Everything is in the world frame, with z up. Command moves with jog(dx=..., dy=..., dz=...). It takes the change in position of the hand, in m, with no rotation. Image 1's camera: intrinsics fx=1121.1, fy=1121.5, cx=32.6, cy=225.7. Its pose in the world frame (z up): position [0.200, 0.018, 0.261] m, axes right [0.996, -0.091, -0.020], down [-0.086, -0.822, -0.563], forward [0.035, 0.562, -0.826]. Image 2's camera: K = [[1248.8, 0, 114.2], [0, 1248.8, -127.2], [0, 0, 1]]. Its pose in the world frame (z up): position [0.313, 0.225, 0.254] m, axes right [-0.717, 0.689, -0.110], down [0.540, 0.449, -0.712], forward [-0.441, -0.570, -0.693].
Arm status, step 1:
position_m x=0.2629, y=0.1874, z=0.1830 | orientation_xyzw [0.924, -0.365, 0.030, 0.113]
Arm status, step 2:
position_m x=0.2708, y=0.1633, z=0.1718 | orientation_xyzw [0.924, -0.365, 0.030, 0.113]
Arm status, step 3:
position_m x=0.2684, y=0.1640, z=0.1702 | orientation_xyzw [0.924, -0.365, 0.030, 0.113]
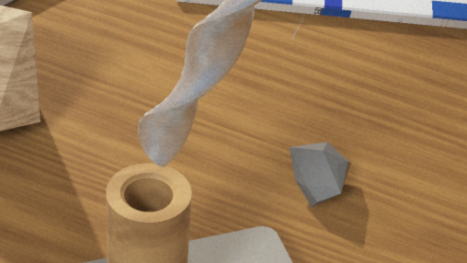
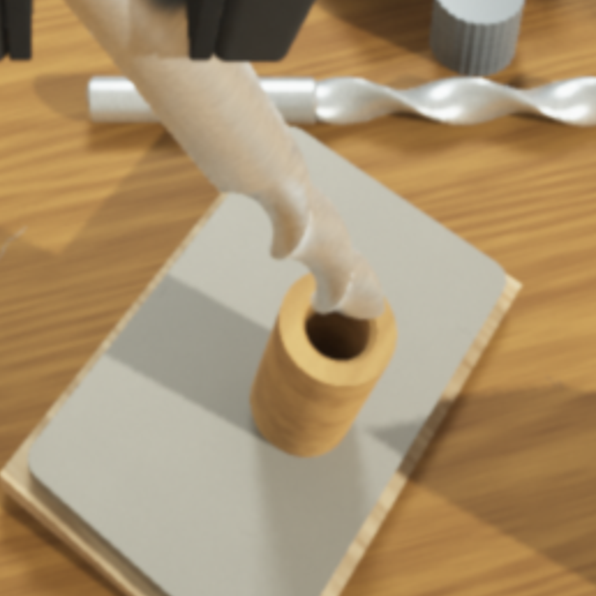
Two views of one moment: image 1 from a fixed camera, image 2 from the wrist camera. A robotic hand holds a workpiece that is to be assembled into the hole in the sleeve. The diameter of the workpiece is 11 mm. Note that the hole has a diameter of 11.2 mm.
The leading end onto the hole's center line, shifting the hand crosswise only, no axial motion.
jog(dx=-0.0007, dy=-0.0003, dz=0.0000)
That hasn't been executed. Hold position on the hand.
jog(dx=0.0000, dy=0.0000, dz=0.0000)
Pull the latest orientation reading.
[0.924, -0.365, 0.030, 0.113]
